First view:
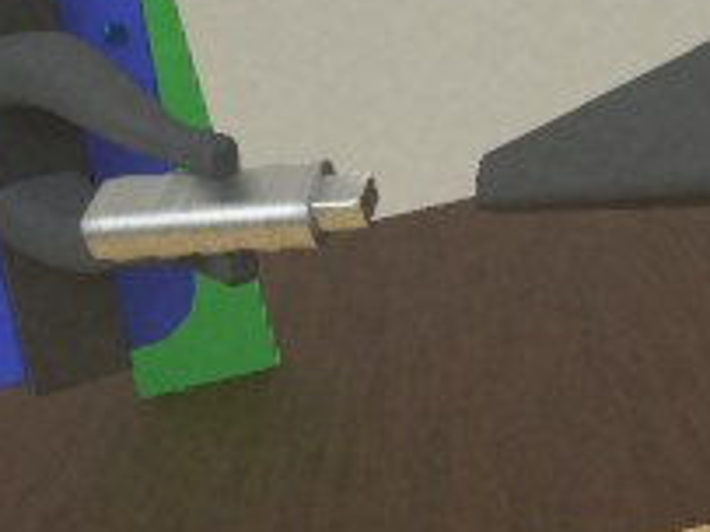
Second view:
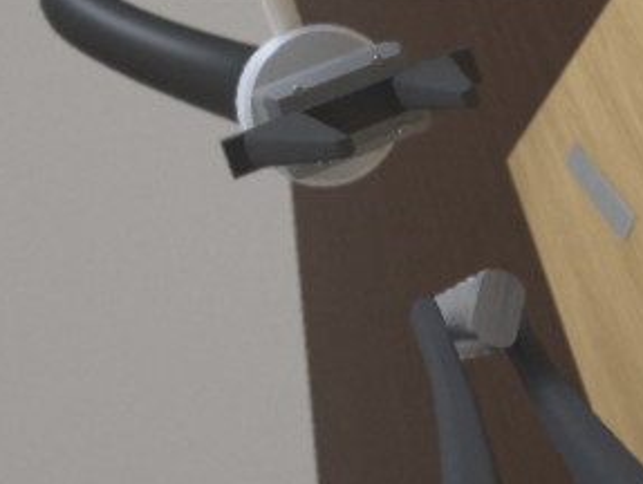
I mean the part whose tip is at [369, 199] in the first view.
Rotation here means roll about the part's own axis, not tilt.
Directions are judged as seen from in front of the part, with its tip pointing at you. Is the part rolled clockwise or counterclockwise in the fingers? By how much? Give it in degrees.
23° counterclockwise
